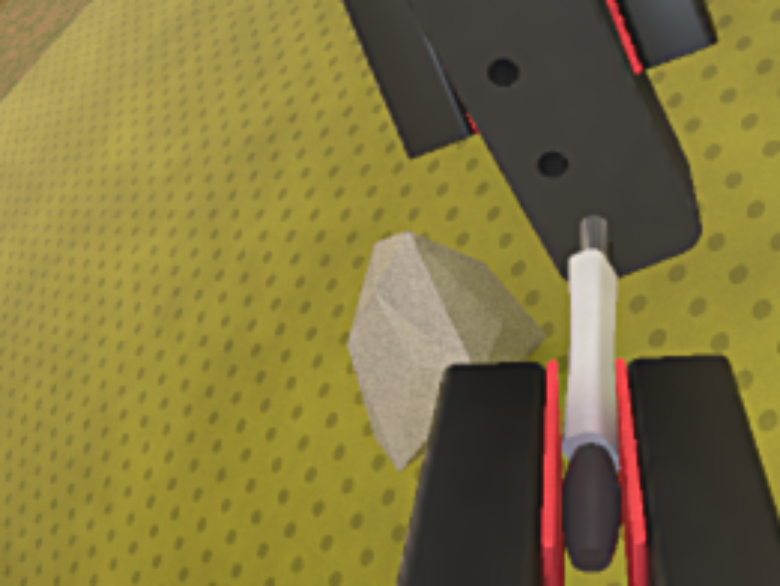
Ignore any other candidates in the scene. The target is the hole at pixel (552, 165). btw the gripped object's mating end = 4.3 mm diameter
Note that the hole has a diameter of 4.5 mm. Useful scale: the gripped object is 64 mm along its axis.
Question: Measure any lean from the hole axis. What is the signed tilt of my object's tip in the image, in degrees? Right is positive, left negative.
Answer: 1.5°

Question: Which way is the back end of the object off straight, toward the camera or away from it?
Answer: Away from the camera, by 1.9°.

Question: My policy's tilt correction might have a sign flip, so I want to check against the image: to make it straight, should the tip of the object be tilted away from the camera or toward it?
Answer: The tip should be tilted away from the camera.

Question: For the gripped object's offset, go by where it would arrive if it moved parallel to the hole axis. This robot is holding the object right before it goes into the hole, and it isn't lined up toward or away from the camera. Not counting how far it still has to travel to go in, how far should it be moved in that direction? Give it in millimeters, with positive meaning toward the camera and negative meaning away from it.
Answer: +8.0 mm

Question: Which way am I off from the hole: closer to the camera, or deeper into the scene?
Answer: Deeper into the scene.

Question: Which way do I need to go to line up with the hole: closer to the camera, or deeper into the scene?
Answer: Closer to the camera.

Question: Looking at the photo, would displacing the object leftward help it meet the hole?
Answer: Yes

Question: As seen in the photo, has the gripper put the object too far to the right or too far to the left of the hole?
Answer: It has put it too far to the right.

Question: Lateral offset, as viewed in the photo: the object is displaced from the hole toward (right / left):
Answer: Right
